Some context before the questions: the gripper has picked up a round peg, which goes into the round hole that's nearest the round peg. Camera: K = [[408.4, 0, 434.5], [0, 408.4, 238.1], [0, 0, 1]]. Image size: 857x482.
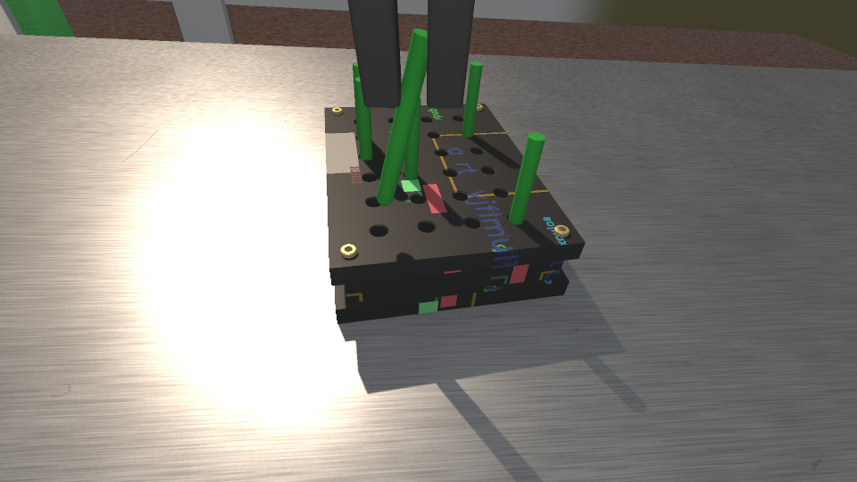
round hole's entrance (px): (379, 230)
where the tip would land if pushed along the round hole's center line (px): (384, 232)
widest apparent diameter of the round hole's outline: 17 px
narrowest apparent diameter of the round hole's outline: 11 px

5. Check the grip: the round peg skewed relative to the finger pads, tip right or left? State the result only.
left

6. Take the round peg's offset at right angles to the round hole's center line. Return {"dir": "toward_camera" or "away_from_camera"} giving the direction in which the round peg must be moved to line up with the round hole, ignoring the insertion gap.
{"dir": "away_from_camera"}

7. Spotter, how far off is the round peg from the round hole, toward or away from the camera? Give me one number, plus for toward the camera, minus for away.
+0.9 mm
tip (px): (383, 204)

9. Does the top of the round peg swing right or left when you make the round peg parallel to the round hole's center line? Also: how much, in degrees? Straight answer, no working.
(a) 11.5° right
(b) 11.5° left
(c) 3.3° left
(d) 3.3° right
b
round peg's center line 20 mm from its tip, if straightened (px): (382, 139)
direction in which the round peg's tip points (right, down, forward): [-0.26, 0.72, 0.64]
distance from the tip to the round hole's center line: 1.8 mm
